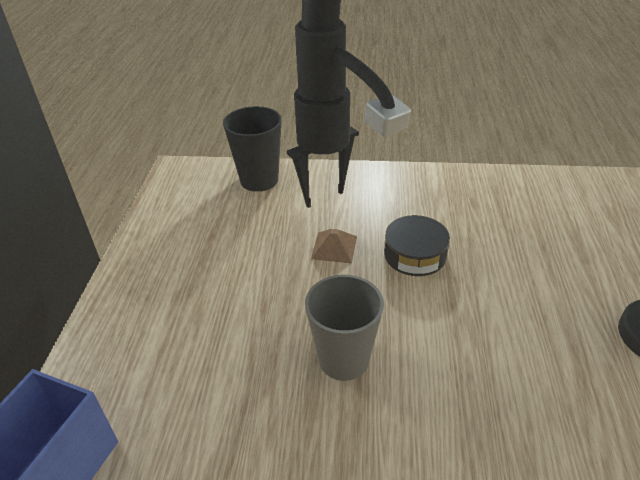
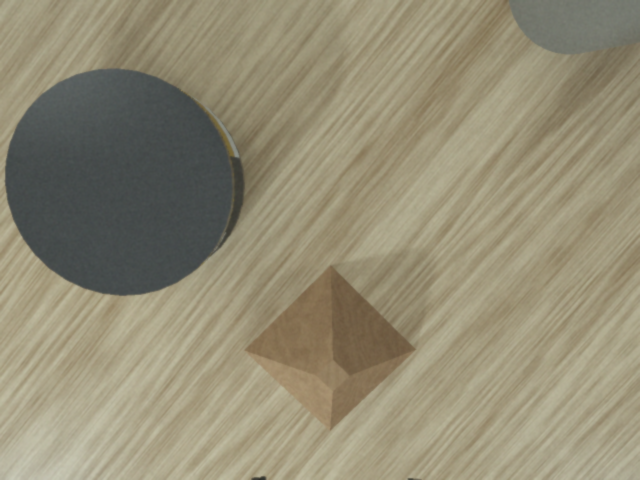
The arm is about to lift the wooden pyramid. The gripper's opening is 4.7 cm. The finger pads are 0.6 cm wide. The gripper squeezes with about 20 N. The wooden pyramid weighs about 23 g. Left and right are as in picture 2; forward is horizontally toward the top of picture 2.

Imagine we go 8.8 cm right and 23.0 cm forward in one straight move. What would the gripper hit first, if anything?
The cup
